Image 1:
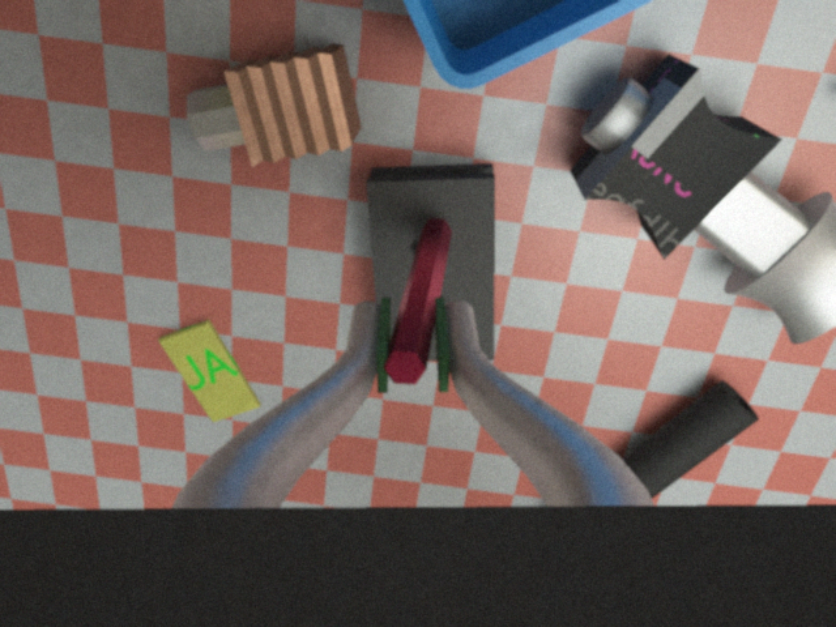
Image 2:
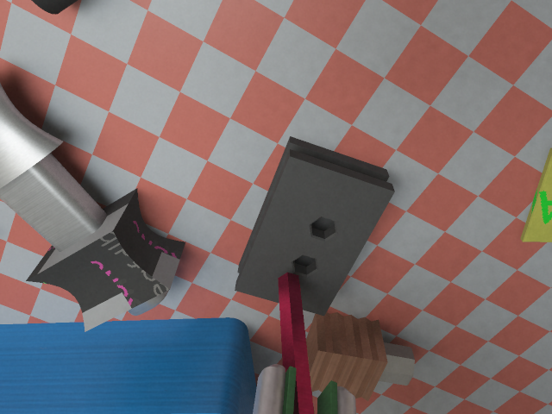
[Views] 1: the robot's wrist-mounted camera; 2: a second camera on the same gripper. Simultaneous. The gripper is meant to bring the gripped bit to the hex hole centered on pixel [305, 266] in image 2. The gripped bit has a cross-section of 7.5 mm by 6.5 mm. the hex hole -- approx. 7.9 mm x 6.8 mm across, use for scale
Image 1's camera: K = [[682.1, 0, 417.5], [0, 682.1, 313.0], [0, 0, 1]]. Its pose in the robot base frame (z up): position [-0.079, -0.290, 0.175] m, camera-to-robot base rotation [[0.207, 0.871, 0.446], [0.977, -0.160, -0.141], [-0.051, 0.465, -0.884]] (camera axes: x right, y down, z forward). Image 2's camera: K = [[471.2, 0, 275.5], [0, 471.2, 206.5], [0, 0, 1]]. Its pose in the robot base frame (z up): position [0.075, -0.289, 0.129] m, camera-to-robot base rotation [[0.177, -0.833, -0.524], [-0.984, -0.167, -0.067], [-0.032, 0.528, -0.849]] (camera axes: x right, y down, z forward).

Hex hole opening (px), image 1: [425, 247]
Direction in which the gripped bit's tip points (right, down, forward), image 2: [-0.03, -0.53, 0.85]
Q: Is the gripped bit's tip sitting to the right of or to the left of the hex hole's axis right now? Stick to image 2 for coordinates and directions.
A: Left
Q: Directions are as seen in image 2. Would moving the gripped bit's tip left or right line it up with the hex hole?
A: Right
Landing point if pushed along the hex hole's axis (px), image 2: [288, 276]
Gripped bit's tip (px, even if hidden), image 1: [437, 229]
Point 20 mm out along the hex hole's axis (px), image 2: [306, 312]
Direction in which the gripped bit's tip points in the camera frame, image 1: [0.11, -0.48, 0.87]
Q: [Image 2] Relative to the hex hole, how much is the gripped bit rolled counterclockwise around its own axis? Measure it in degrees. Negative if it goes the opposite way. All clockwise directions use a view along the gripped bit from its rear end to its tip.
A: -3
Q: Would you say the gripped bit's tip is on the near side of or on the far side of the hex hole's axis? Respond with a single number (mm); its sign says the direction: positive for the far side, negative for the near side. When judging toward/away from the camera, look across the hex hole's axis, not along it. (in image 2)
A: 3.9
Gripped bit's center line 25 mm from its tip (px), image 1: [427, 273]
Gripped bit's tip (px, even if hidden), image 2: [288, 280]
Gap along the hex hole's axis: 2.0 mm
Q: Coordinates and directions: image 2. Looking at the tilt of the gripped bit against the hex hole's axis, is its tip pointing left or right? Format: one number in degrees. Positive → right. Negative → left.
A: -4
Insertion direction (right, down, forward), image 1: [0.05, -0.46, 0.88]
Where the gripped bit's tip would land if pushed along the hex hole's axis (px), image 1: [437, 227]
